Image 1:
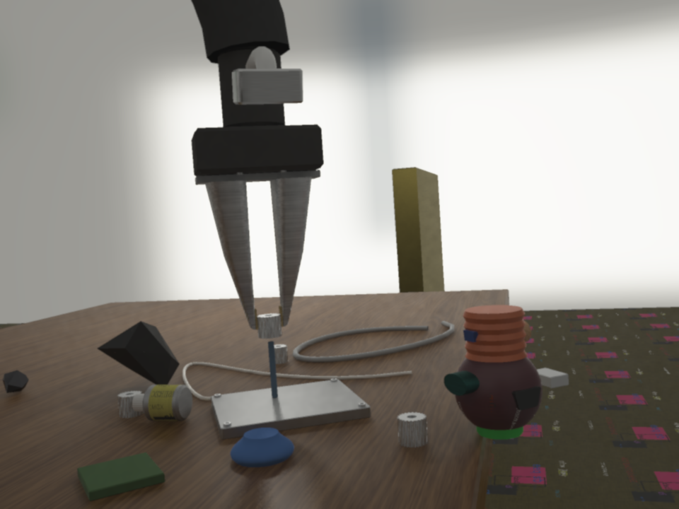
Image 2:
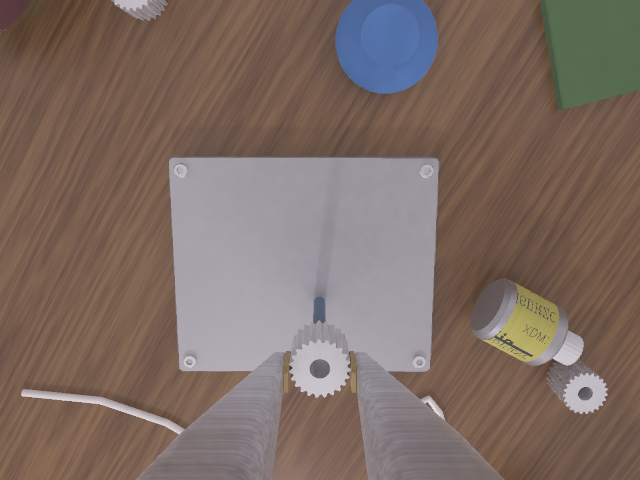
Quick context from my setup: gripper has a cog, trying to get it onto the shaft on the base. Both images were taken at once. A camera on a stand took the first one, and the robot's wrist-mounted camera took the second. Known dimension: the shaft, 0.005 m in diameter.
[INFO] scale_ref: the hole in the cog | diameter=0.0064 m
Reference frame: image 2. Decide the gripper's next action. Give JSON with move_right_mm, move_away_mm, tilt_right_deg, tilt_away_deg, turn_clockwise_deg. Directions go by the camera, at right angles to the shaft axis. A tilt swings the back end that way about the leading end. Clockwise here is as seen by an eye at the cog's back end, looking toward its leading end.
{"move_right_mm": -0.2, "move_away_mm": -0.2, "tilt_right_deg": 0, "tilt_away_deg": 0, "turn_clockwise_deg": 0}
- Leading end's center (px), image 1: (270, 336)
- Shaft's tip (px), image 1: (270, 341)
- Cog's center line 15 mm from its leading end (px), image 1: (268, 318)
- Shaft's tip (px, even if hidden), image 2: (319, 342)
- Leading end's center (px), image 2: (319, 347)
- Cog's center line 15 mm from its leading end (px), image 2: (319, 365)
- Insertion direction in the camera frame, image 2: [0.00, -0.19, 0.98]
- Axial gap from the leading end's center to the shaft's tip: 4.2 mm
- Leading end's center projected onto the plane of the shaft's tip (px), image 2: (319, 342)
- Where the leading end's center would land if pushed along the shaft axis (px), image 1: (270, 341)
